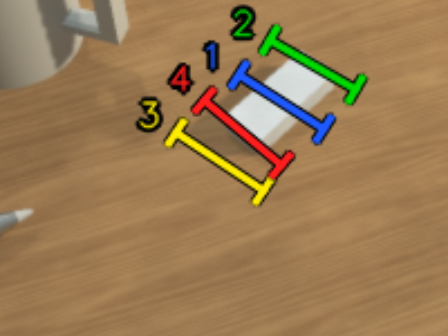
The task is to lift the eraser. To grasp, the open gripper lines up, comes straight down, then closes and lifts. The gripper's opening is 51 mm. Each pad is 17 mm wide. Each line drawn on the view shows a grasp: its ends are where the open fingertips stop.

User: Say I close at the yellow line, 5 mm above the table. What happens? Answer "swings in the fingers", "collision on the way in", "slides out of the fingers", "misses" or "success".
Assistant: misses
